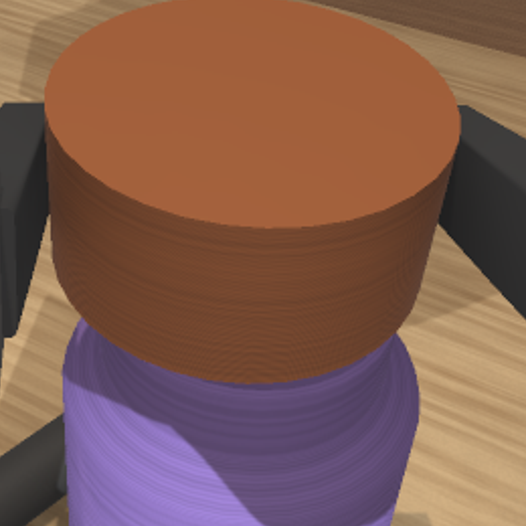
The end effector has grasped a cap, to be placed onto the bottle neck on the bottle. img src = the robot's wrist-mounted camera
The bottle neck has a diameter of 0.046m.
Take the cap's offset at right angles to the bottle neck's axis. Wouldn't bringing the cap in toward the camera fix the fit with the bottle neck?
No
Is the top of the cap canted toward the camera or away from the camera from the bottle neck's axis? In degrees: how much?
toward, 1 degree
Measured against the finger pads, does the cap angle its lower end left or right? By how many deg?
0 degrees
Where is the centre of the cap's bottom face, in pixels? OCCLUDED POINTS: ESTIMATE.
(234, 242)
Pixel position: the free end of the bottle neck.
(248, 280)
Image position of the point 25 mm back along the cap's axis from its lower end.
(249, 96)
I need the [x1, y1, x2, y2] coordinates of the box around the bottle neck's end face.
[106, 193, 393, 389]
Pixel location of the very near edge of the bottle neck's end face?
(239, 388)
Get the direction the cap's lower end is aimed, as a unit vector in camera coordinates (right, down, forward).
[-0.02, 0.79, 0.61]
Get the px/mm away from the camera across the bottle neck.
4.4
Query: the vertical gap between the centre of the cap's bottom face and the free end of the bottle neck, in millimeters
12.4 mm
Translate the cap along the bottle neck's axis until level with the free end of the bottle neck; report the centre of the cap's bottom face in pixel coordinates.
(229, 305)
